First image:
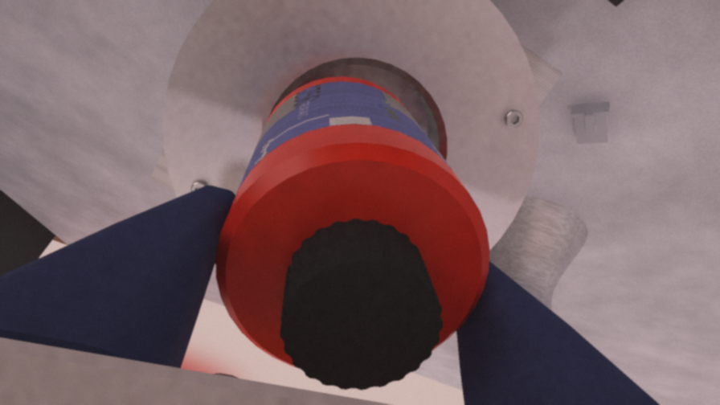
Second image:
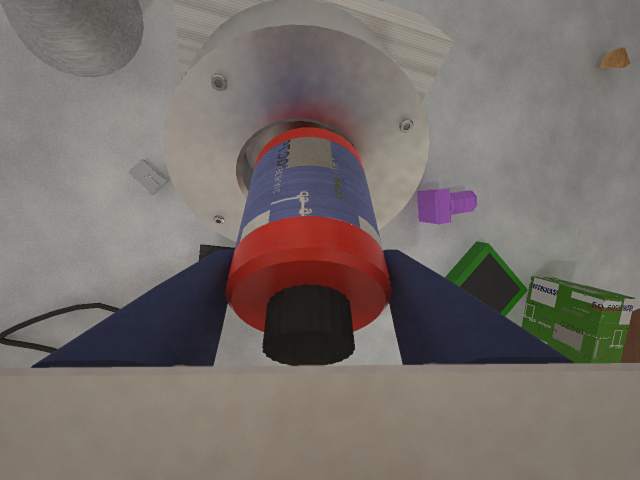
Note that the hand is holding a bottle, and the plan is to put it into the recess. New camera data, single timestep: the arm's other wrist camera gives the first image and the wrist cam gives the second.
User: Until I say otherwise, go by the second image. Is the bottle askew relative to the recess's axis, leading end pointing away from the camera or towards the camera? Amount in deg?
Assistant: away, 2°
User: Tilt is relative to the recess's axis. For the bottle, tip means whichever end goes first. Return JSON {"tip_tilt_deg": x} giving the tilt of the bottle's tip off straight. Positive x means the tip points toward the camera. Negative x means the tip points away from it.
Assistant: {"tip_tilt_deg": -2}
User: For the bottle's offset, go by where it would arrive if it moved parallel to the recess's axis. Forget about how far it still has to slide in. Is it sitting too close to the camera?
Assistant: Yes
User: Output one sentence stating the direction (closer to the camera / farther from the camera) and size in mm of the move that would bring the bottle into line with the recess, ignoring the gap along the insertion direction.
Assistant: Move it 1.6 mm farther from the camera.
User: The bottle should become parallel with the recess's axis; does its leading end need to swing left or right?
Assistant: left
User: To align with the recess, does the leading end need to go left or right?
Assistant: left
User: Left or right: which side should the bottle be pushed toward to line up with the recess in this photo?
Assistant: left
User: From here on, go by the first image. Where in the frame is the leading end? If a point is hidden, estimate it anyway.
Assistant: (340, 157)
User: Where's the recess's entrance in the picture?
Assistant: (356, 153)
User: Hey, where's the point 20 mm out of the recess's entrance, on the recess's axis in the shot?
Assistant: (358, 175)
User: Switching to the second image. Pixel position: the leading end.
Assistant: (309, 177)
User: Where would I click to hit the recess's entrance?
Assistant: (299, 178)
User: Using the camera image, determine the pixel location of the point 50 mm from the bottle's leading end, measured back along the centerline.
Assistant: (309, 272)
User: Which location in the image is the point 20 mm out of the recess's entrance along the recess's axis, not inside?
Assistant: (301, 210)
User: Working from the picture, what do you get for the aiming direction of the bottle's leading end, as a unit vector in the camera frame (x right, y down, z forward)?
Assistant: [-0.01, -0.73, 0.68]
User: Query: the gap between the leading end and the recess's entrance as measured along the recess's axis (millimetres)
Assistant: 1.7 mm
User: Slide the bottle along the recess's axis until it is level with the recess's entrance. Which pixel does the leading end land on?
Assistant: (309, 174)
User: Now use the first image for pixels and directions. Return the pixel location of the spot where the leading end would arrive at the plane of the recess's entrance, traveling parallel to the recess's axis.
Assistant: (340, 155)
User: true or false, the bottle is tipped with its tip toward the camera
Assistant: true
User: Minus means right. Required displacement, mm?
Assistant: -4.5 mm
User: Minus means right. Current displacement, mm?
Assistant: 4.5 mm
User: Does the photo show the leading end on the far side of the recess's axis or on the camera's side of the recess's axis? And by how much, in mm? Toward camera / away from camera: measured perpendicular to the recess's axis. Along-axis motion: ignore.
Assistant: far side, 0.2 mm
